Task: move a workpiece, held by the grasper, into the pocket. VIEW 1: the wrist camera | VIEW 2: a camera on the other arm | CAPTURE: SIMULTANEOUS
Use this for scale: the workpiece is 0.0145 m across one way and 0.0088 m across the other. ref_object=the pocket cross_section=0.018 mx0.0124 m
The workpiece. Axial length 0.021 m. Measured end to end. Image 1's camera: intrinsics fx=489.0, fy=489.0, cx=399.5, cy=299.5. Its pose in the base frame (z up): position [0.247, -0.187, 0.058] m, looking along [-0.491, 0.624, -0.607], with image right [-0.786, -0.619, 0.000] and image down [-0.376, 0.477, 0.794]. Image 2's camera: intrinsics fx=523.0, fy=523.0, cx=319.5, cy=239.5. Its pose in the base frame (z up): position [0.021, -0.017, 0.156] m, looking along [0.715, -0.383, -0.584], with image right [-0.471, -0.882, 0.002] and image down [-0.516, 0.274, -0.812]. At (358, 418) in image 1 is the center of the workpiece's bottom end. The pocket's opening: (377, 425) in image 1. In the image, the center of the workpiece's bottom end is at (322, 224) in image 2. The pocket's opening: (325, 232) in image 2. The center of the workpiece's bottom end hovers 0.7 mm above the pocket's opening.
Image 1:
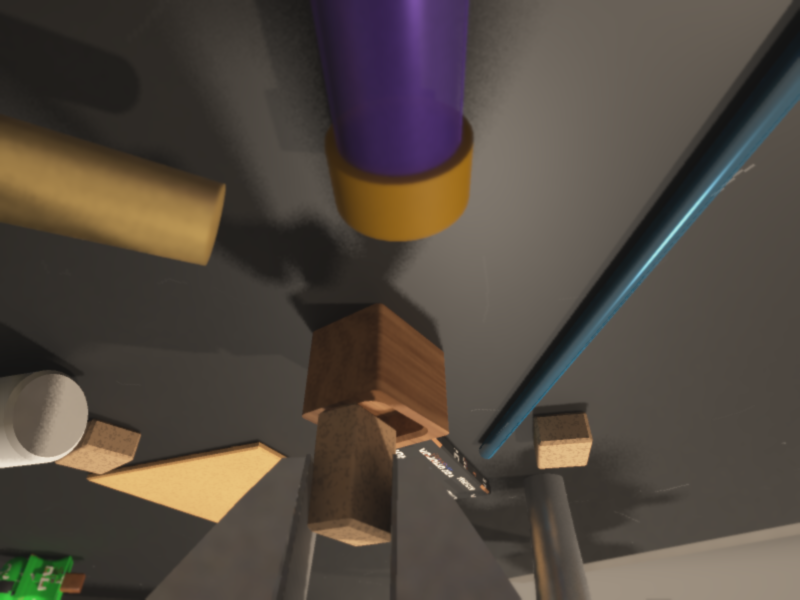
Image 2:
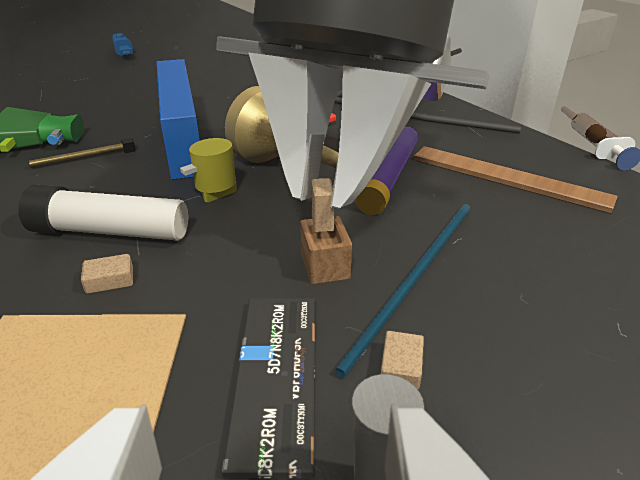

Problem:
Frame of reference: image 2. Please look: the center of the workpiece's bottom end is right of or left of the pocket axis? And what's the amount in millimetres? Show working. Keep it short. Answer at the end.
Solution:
Leading end at (322, 224), pocket at (325, 232)
Gap along the axis ≈ 0.7 mm
Pushed straight in, it lands at (322, 225)
Its miss has a component of 3.0 px left
Scale that way ≈ 2.16 px/mm
Offset = 3.0 / 2.16 = 1.4 mm
=> left, 1.4 mm

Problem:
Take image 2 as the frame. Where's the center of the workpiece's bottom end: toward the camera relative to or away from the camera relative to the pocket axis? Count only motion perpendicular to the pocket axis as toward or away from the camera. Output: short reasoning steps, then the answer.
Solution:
Image 2: leading end at (322, 224), pocket at (325, 232)
Image 1: leading end at (358, 418), pocket at (377, 425)
Let g be the gap along the axis, d the offset away from image 2's camera, and s the offset to the right in image 2
s ≈ -1.4 mm
In image 2 it looks 3.8 mm out along the axis: 0.82 g + 0.57 d = 3.8
In image 1 it looks -1.1 mm out along the axis: 0.92 g - 0.35 d - 0.17 s = -1.1
Solving: g = 0.7 mm, d = 5.7 mm
=> away

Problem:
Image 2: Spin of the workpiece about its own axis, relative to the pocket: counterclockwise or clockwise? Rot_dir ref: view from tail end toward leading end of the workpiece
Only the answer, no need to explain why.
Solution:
clockwise

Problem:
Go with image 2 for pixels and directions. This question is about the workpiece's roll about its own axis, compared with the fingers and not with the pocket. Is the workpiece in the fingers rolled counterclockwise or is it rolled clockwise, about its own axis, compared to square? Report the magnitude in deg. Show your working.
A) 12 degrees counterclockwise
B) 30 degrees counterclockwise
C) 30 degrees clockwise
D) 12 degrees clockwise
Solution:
Across its leading end, its midline runs from (315, 224) to (330, 223)
Square in the fingers, that would run from (315, 222) to (329, 225)
So it's rolled about 30° counterclockwise
=> B
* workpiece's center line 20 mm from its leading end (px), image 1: (352, 532)
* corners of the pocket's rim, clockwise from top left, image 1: (323, 417), (373, 400), (428, 432), (381, 445)
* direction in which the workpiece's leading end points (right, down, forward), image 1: [0.00, -0.79, 0.61]
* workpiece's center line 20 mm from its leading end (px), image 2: (322, 186)
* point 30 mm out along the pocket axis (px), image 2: (326, 174)
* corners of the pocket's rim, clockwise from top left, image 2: (308, 223), (333, 220), (343, 242), (316, 245)
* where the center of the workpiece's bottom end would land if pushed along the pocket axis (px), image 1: (358, 415)
